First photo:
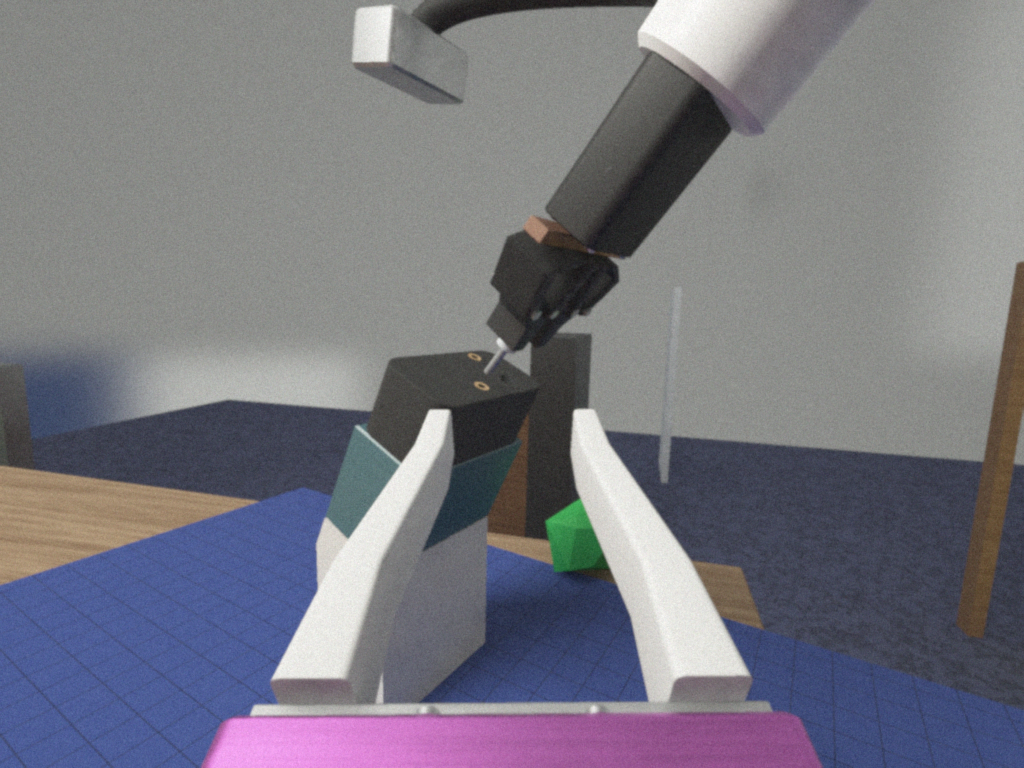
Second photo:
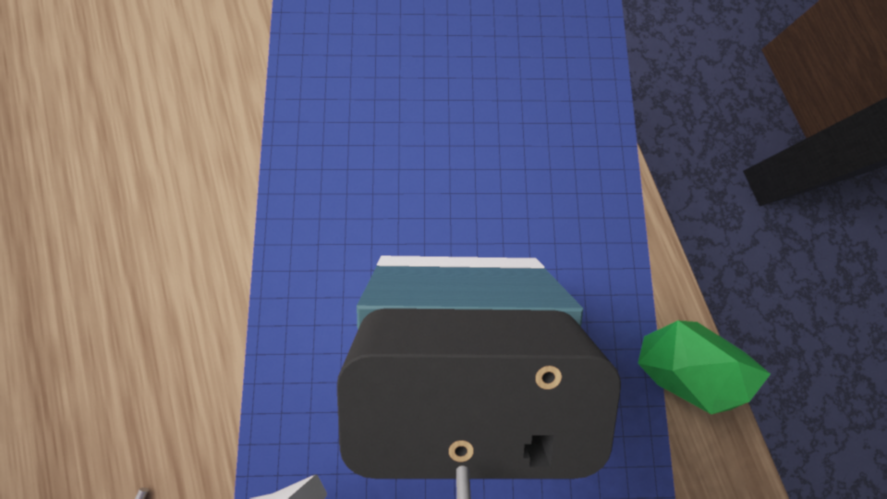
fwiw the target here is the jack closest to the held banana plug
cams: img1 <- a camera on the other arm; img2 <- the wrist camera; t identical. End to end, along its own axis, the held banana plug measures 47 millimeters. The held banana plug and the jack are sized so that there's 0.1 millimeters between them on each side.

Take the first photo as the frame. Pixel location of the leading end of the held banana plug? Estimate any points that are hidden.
(487, 373)
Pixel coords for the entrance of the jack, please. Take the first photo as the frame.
(481, 386)
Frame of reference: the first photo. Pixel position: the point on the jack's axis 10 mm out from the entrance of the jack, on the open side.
(488, 368)
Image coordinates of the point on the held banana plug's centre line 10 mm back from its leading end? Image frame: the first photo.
(497, 358)
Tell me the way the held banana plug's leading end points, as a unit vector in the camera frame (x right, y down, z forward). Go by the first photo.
[-0.55, 0.70, 0.46]
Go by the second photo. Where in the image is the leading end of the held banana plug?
(462, 468)
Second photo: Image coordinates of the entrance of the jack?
(461, 451)
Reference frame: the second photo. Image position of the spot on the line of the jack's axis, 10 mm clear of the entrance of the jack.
(463, 475)
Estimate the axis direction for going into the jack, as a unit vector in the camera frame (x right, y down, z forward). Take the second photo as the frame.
[-0.02, -0.24, 0.97]
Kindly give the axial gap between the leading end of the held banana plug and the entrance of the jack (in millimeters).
7.3
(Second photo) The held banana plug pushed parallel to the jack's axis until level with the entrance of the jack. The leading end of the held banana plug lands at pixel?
(461, 451)
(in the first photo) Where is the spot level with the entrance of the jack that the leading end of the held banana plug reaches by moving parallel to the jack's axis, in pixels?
(481, 386)
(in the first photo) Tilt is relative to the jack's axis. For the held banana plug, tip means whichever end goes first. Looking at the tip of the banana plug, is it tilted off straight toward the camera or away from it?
Away
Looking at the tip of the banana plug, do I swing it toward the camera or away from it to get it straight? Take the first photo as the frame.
Toward
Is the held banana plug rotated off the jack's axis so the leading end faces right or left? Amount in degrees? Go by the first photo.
12.0 degrees left
